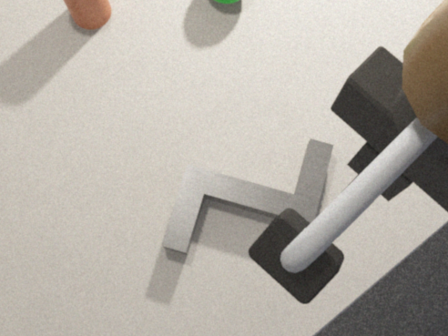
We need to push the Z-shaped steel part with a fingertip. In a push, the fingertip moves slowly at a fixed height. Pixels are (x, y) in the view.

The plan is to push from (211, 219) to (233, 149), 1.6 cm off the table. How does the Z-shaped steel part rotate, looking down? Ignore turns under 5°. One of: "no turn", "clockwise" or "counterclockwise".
clockwise
